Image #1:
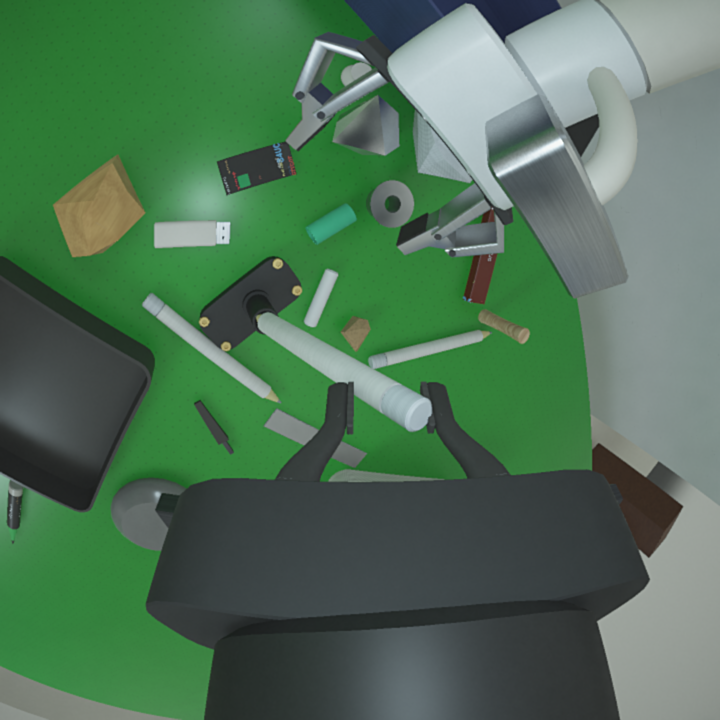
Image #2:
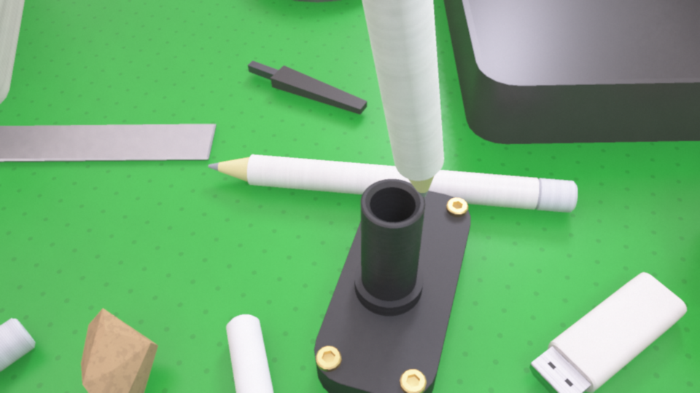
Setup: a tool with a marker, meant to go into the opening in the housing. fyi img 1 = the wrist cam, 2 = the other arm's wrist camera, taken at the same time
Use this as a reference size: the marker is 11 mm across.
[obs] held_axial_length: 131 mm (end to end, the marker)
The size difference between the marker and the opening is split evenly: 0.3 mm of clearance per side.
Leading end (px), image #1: (256, 316)
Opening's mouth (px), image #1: (266, 321)
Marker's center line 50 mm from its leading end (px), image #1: (295, 340)
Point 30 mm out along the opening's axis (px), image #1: (275, 339)
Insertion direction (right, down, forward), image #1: [-0.39, -0.40, 0.83]
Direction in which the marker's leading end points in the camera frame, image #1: [-0.59, -0.32, 0.74]
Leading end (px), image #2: (423, 195)
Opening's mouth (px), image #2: (392, 201)
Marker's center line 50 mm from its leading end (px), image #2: (404, 54)
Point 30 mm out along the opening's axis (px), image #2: (397, 110)
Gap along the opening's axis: 2 mm
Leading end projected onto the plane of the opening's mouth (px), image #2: (423, 201)
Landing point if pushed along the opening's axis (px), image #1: (256, 314)

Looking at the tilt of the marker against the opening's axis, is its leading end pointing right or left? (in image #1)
Left

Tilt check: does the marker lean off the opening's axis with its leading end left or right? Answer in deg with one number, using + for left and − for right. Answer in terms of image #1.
13

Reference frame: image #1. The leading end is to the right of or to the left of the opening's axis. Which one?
Left

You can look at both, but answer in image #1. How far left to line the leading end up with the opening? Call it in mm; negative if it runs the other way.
-3

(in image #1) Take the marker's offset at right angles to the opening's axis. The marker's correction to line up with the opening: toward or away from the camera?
Away

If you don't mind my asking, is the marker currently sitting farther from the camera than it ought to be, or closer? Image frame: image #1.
closer

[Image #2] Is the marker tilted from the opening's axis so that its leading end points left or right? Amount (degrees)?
Right, 7 degrees

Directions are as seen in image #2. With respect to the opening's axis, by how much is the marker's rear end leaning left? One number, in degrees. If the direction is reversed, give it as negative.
7

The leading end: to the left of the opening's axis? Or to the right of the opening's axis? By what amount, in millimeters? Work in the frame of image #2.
Right, 7 mm
